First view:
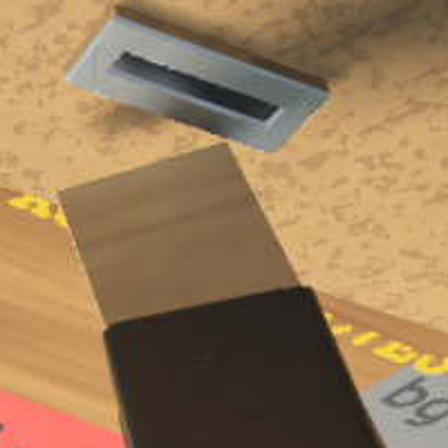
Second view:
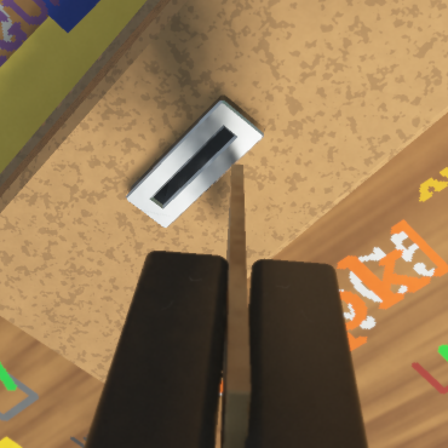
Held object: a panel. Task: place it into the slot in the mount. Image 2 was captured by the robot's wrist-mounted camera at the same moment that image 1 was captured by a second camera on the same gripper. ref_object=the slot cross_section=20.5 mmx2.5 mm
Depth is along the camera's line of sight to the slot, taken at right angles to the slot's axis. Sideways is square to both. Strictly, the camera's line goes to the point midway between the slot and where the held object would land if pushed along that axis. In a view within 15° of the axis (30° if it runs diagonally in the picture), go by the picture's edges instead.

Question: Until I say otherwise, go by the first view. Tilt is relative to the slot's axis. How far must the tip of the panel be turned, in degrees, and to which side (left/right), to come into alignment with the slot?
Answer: 10 degrees, right
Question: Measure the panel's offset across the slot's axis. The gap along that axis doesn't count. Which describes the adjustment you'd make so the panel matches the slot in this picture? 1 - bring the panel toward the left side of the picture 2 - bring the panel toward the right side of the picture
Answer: 2
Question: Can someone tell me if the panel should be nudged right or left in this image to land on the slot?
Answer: It should be nudged right.
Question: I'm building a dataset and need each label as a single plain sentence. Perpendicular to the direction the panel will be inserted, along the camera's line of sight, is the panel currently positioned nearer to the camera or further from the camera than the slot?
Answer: It is positioned further from the camera.
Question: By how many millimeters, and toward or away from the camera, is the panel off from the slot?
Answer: 8 mm away from the camera.
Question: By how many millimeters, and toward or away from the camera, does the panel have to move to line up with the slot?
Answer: 8 mm toward the camera.
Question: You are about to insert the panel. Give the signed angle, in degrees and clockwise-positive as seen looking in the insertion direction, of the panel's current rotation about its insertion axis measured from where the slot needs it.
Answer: -39°
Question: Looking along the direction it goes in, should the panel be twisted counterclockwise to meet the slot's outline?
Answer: No.
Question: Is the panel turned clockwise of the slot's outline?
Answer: No.
